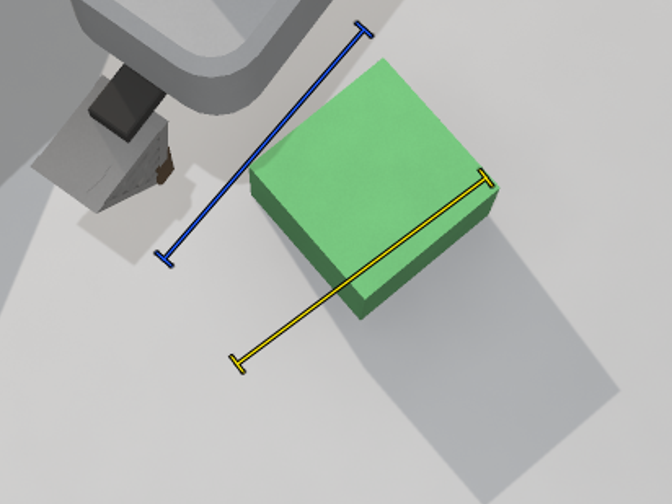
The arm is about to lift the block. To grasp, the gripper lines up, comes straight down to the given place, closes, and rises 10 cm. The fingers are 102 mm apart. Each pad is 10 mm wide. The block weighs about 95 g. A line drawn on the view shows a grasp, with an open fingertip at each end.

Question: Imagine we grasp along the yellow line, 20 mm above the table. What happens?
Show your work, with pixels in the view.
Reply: Open fingertips: (237, 364) and (485, 177)
Way in: clear.
The fingers overlap it by 12 mm from their tips.
Width at the pads: 57 mm
Once gripped, the pads press on it about 5° from head-on.
Weight: about 95 g
Center of mass: (371, 191), 20 mm horizontally from the middle of where it's gripped
The pads can hold that.
Answer: It's held firmly, and lifts cleanly.
